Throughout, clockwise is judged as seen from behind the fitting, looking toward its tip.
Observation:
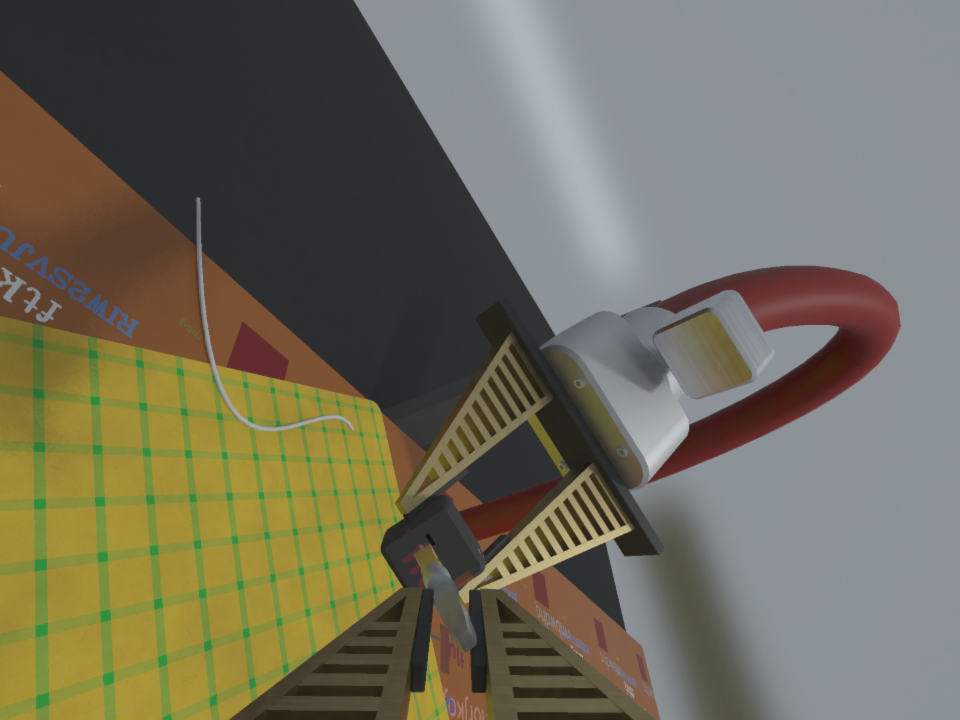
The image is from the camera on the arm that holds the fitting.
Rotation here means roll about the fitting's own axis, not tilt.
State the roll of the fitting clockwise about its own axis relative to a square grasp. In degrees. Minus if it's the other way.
-30
